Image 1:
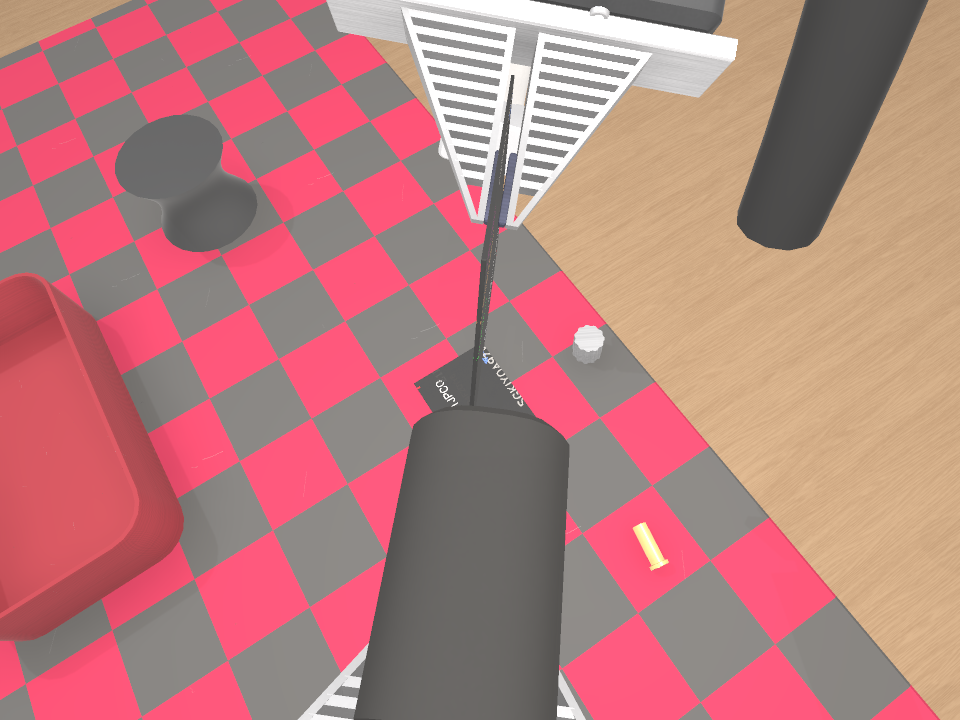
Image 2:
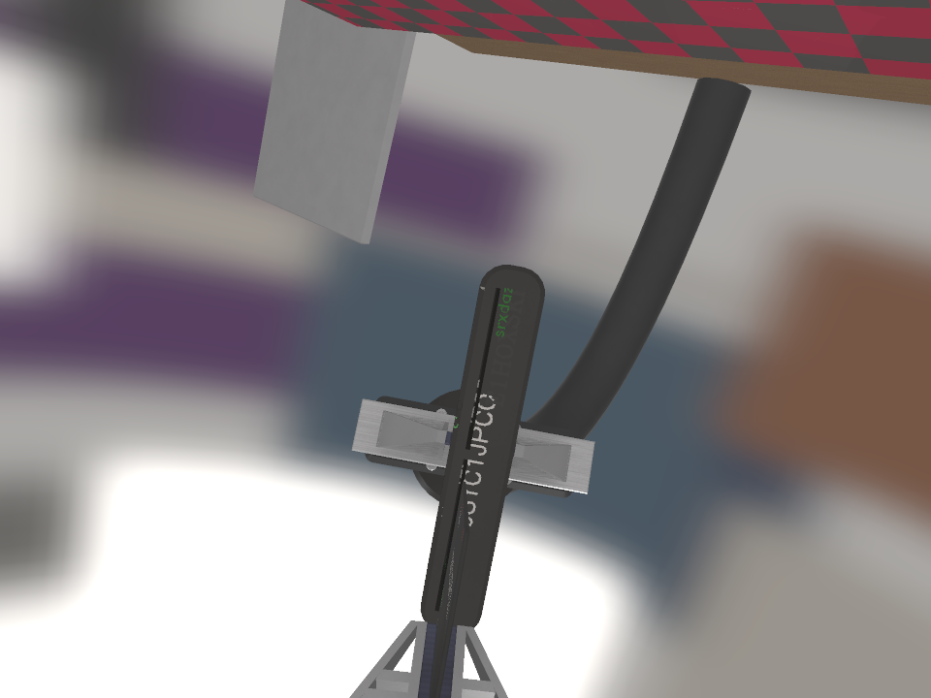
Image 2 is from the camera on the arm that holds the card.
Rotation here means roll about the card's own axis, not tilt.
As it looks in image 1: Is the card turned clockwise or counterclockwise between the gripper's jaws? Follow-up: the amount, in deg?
counterclockwise, 4°

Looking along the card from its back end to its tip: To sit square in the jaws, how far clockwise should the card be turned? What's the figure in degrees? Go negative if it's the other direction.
-4

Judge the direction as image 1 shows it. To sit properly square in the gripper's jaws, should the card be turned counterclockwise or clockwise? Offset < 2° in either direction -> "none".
clockwise

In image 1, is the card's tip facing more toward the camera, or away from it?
toward

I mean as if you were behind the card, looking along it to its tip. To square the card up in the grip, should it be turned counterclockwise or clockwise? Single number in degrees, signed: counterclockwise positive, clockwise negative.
4
